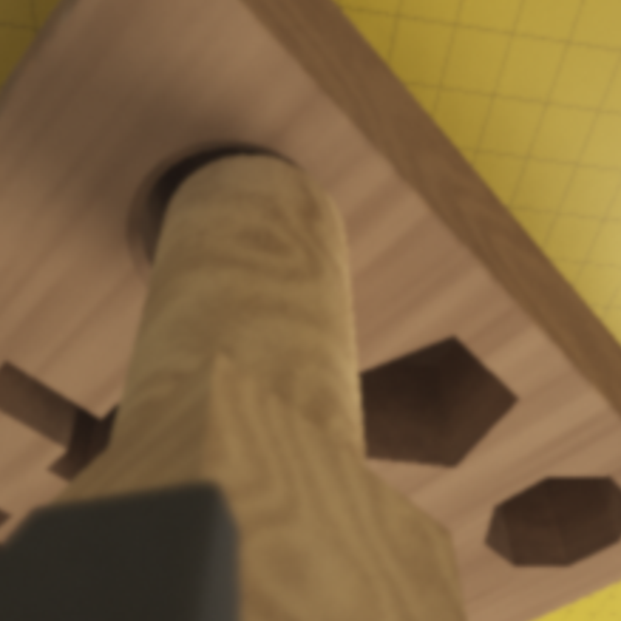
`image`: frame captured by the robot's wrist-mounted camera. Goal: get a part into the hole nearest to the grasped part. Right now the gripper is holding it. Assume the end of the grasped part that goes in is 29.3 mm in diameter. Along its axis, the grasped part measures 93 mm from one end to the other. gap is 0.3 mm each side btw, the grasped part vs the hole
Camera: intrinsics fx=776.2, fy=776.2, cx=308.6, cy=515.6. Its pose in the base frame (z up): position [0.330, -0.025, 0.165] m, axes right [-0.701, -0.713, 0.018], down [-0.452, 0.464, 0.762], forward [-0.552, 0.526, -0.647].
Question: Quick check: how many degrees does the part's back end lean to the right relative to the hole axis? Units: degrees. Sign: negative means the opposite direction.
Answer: -0.7

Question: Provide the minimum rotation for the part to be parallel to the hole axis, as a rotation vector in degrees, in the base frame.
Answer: [-1, -2, 0]

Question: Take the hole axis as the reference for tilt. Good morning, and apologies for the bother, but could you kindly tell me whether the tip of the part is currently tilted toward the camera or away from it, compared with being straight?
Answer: Away

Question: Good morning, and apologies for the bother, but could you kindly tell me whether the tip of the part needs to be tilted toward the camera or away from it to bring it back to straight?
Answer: Toward

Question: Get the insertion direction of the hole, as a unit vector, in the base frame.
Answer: [0.00, 0.00, -1.00]

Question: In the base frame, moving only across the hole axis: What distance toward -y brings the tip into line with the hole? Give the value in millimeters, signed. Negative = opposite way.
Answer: -2.6

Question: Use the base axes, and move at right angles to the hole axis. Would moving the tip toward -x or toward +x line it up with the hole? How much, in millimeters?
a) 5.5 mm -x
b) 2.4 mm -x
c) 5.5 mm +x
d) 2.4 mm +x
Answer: d

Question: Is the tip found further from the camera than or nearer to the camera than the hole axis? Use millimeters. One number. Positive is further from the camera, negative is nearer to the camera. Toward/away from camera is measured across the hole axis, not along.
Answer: -0.6

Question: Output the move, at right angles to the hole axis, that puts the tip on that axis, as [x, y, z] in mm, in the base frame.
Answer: [2.4, 2.6, 0.0]

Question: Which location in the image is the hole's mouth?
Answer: x=233, y=246

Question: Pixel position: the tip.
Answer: x=254, y=248

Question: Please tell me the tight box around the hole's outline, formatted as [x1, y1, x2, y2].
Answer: [139, 154, 324, 323]

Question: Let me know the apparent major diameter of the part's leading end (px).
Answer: 184 px

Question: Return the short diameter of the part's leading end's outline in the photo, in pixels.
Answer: 169 px

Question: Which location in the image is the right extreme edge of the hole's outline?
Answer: x=324, y=256

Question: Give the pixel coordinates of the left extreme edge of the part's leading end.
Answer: x=162, y=238

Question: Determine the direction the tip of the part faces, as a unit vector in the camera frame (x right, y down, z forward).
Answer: [-0.01, -0.73, 0.68]

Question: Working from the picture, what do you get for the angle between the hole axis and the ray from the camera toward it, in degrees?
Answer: 30.8°

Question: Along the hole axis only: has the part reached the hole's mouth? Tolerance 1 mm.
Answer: yes

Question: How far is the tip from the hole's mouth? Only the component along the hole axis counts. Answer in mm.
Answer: 0.8 mm

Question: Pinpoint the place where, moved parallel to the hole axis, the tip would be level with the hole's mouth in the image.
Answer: x=254, y=245

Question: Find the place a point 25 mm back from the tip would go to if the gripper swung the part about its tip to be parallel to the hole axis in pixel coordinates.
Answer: x=249, y=344
